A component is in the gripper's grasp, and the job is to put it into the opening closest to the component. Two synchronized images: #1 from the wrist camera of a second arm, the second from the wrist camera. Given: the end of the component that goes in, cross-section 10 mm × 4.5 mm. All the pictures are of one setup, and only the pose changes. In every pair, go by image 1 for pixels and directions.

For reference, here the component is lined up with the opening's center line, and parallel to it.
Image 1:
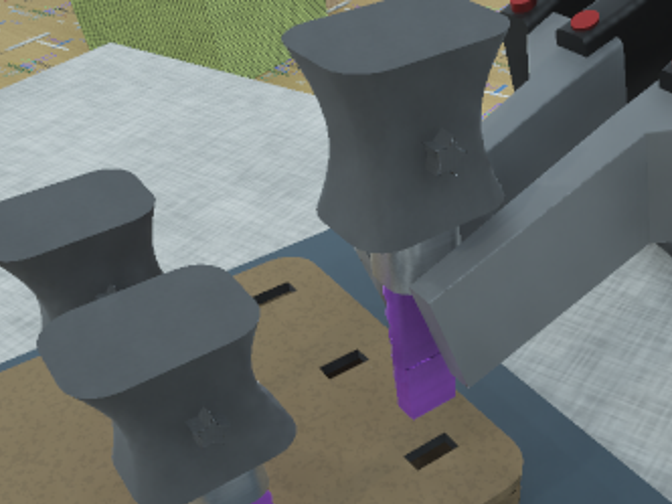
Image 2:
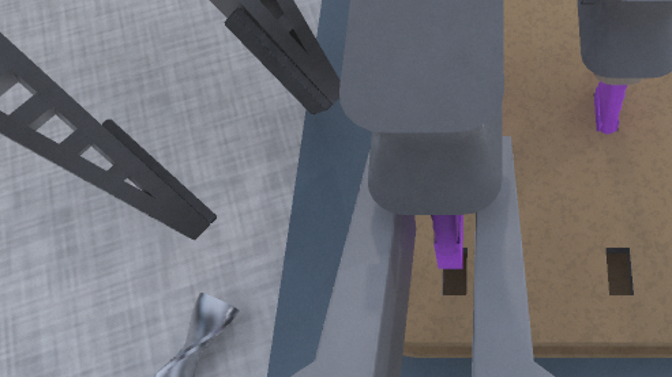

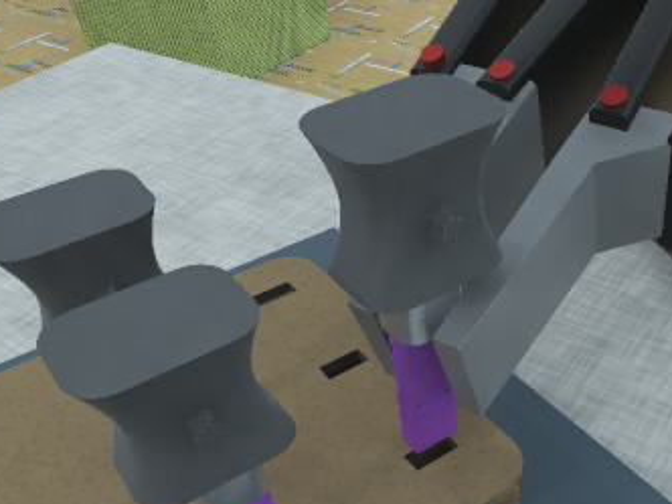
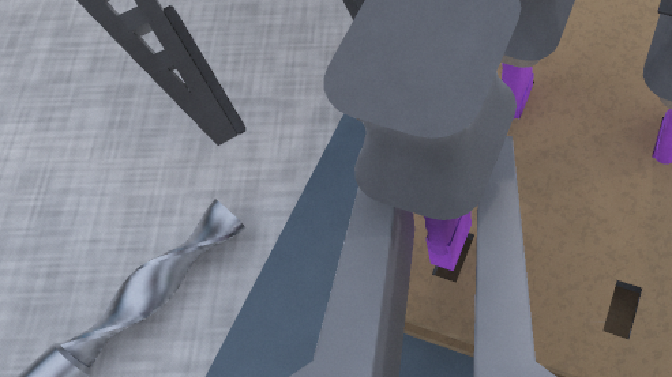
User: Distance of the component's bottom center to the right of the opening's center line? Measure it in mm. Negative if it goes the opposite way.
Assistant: 0
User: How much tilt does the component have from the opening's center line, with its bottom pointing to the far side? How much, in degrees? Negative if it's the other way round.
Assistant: 0
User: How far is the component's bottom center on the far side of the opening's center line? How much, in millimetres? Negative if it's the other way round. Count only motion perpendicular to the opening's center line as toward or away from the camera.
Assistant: 0
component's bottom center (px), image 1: [430, 436]

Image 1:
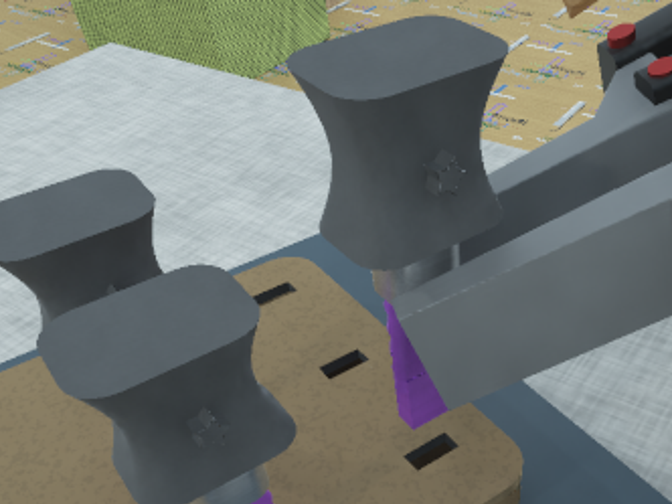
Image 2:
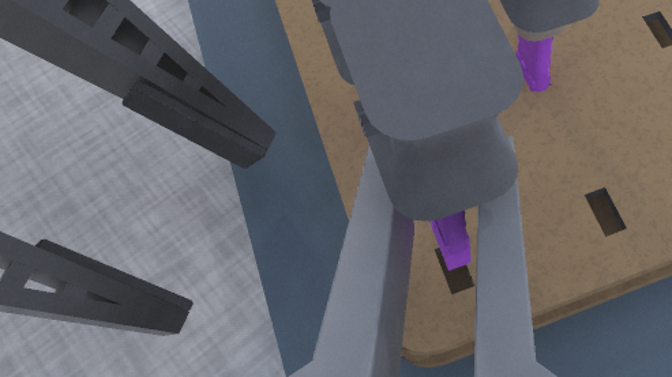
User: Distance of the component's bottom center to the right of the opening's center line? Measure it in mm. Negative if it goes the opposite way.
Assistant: 0
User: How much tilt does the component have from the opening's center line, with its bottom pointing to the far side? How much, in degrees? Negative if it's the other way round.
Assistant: 0
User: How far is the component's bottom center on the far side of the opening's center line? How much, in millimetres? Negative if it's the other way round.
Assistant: 0
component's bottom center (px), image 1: [427, 412]

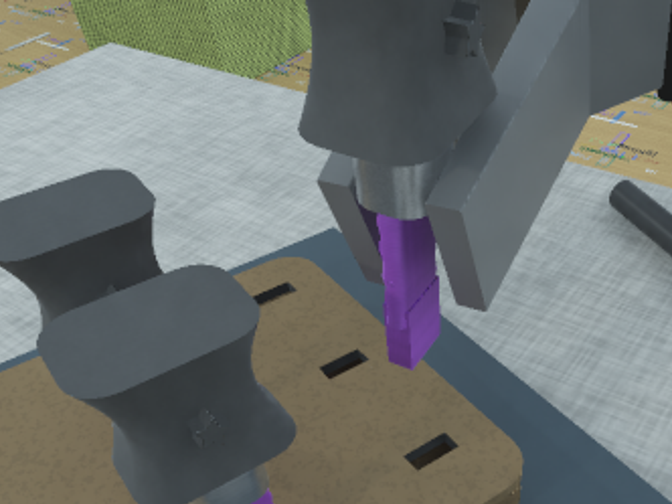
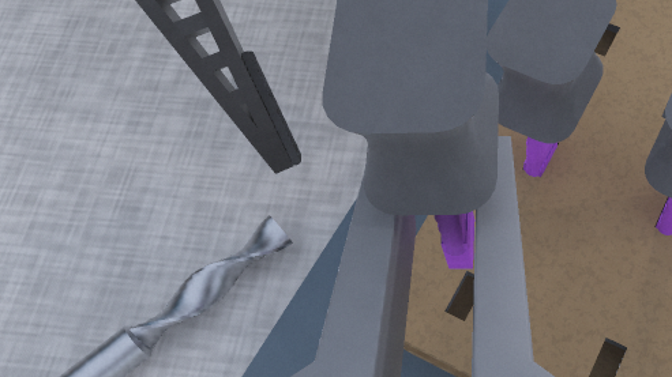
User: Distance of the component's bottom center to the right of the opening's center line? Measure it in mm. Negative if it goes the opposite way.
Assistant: -1
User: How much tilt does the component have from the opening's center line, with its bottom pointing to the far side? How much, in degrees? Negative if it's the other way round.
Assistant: +3
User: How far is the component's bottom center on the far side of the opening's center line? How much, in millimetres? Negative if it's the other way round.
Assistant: -1
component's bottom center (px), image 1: [414, 348]

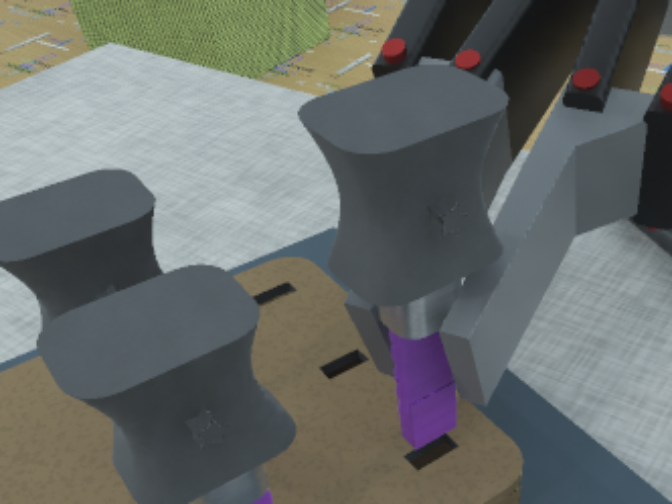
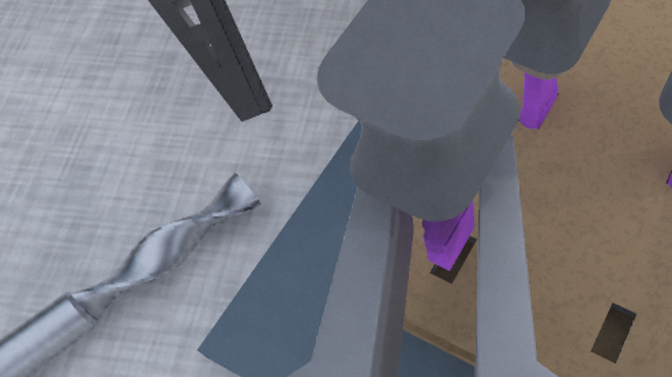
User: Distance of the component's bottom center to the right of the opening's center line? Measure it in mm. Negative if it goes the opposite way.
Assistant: 0
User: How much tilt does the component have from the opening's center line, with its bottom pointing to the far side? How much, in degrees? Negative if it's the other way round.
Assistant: 0
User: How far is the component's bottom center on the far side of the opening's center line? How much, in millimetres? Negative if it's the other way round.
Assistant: 0
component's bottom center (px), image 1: [429, 432]

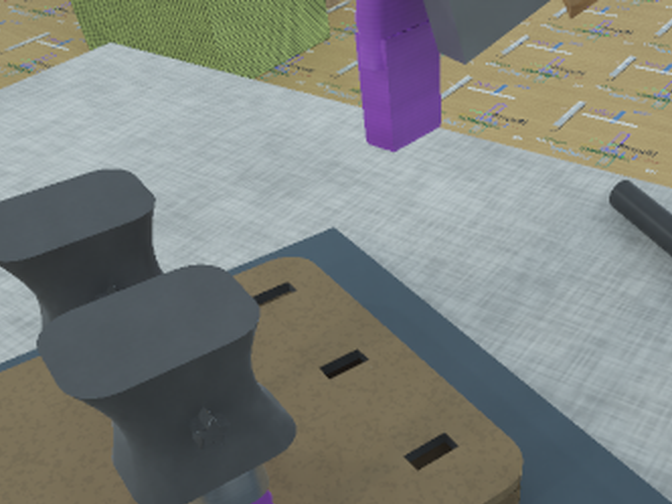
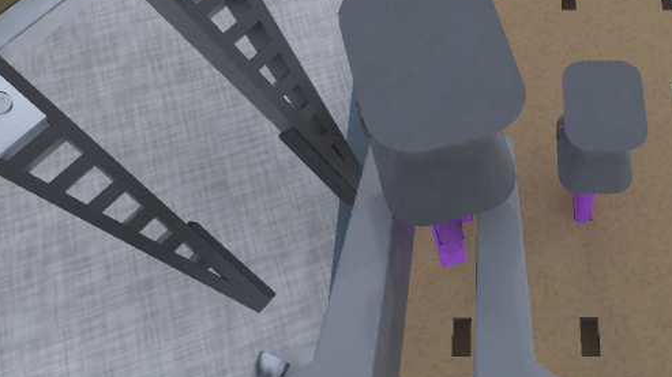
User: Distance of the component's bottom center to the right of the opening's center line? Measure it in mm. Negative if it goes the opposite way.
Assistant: 0
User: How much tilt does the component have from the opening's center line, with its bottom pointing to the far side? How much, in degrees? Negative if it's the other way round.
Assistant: -3
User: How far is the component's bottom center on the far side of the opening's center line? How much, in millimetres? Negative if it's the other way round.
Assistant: 0
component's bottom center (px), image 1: [404, 135]
